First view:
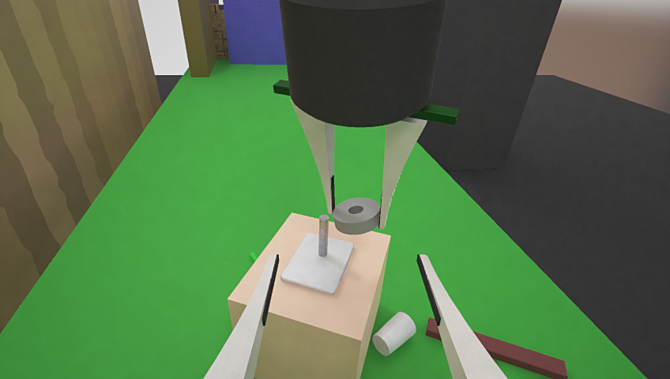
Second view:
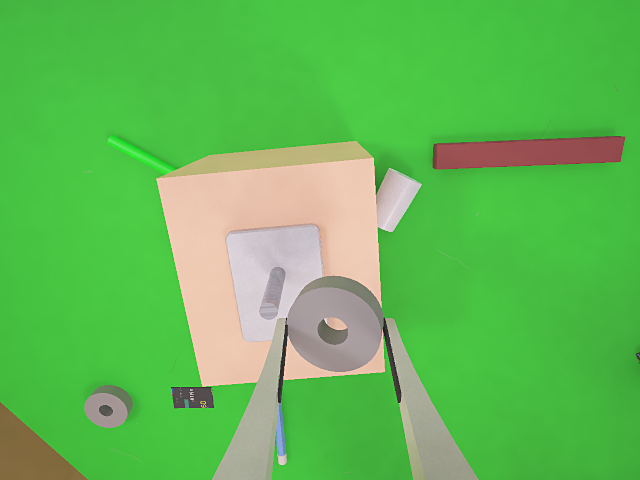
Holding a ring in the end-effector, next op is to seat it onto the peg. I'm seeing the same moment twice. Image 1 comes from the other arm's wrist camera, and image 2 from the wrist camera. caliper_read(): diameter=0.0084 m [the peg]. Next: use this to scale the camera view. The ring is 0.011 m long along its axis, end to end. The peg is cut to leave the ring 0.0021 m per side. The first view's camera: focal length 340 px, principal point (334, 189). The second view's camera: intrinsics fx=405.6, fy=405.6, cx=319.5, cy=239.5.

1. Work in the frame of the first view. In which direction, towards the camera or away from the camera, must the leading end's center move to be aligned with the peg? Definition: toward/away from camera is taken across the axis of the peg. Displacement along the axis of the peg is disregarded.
Away
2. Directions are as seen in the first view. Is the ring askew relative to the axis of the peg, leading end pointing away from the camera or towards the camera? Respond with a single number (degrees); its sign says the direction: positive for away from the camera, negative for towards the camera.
-3
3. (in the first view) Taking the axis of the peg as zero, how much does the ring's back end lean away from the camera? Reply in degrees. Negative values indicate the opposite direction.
3
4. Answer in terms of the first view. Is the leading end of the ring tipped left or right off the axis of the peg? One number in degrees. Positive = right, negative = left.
13
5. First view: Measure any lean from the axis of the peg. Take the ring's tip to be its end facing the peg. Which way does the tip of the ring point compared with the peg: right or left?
Right
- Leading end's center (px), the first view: (357, 221)
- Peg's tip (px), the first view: (324, 217)
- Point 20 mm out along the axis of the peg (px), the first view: (324, 198)
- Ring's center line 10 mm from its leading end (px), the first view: (356, 211)
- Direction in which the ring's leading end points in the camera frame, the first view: [0.17, 0.87, 0.46]
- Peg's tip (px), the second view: (268, 311)
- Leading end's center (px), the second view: (337, 317)
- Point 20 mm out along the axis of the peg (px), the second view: (262, 335)
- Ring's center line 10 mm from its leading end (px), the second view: (333, 329)
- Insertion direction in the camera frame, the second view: [0.00, -0.31, 0.95]
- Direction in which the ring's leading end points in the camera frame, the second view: [0.23, -0.32, 0.92]
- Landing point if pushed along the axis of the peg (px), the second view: (337, 310)
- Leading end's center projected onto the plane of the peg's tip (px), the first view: (357, 226)
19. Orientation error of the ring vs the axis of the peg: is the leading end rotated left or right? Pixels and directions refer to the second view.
Right
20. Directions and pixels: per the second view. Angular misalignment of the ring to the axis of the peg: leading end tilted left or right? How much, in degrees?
Right, 13 degrees
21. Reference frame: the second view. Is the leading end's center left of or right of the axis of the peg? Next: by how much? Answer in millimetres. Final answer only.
Right, 30 mm
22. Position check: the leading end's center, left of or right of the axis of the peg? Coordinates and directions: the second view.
Right
